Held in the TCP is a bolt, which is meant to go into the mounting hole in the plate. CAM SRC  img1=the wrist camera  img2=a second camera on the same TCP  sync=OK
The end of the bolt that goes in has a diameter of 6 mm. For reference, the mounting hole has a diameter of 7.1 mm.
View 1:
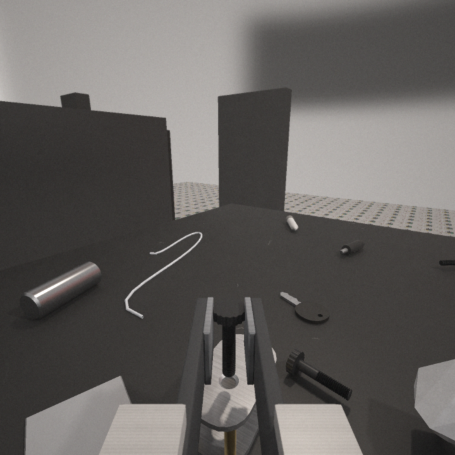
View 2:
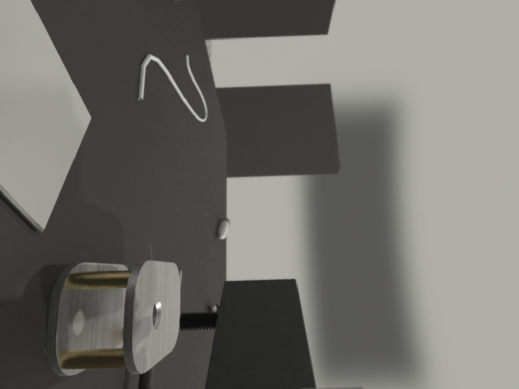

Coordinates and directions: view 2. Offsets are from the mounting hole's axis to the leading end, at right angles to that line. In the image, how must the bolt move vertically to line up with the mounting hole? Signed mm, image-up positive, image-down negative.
+2 mm

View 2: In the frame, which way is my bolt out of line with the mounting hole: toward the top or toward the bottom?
bottom

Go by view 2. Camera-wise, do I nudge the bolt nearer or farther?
farther

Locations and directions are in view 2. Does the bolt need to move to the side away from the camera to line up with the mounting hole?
Yes

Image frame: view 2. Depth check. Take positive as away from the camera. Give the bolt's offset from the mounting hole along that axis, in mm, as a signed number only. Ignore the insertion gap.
-3
